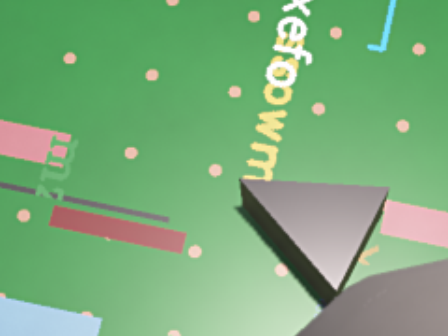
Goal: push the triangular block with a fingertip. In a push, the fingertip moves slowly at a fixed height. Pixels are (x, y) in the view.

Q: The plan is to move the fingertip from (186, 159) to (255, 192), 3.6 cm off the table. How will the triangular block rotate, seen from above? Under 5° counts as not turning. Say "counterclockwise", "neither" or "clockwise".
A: neither
